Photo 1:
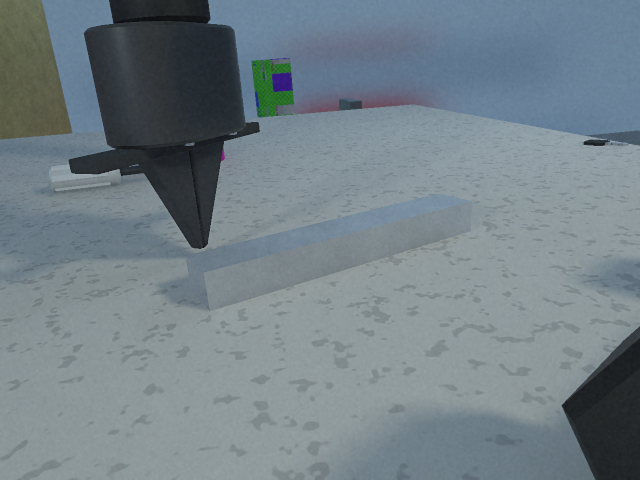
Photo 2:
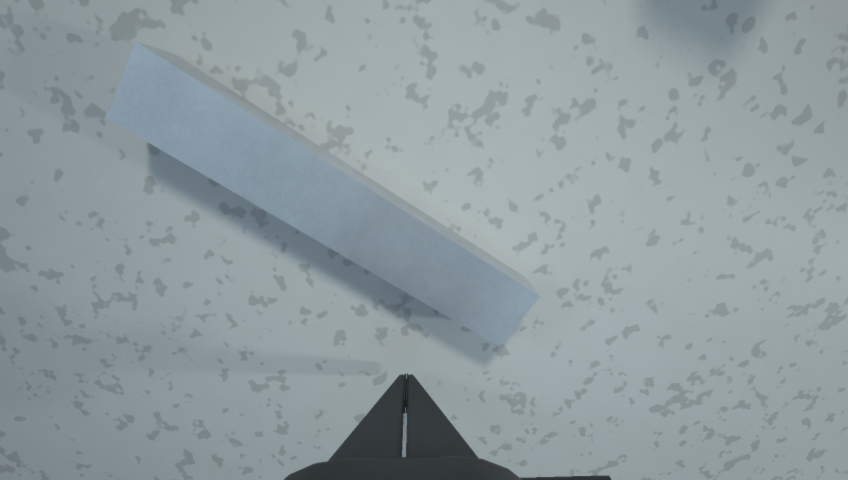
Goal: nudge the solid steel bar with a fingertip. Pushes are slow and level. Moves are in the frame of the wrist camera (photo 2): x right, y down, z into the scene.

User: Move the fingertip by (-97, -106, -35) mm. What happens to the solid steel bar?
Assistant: It slides along with almost no turn.
